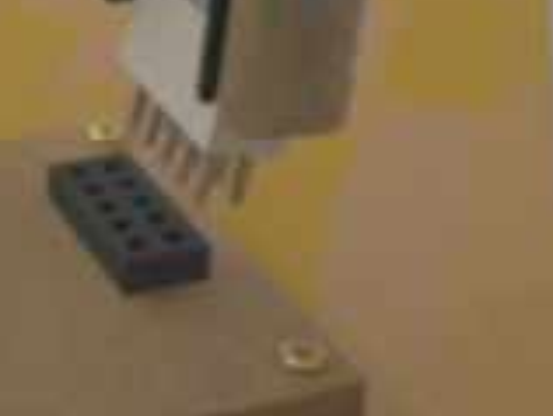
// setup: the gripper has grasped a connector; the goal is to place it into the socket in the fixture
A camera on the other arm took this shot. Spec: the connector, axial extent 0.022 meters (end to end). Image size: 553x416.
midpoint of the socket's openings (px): (125, 203)
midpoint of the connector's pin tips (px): (181, 163)
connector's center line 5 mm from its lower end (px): (191, 128)
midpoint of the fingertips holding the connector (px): (205, 44)
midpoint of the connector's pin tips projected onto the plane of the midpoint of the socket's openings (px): (178, 238)
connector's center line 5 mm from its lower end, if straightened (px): (182, 128)
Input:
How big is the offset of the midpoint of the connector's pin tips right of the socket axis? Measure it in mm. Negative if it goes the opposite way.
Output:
+7
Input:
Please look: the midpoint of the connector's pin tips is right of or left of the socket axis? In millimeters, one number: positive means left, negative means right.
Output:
-7
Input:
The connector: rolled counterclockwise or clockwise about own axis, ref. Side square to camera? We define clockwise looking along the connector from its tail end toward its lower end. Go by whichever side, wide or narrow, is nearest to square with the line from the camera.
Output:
counterclockwise
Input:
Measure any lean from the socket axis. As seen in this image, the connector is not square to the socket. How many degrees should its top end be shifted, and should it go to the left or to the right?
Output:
14 degrees, to the left
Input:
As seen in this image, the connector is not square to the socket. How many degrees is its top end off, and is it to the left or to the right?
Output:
14 degrees, to the right
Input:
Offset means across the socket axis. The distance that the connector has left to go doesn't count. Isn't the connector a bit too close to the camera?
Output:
Yes
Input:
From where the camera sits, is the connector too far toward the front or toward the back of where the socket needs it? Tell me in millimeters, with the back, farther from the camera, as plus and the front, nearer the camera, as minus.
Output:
-9 mm
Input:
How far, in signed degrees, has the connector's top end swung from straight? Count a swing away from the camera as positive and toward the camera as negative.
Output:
+5°
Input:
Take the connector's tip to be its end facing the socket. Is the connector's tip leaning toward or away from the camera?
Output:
It's leaning toward the camera.
